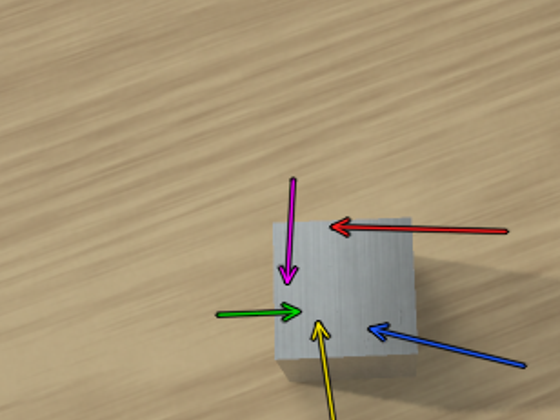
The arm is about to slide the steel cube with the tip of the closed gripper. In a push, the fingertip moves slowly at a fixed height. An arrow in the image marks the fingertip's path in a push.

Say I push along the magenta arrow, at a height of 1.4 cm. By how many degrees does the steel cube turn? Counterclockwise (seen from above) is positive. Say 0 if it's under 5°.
41
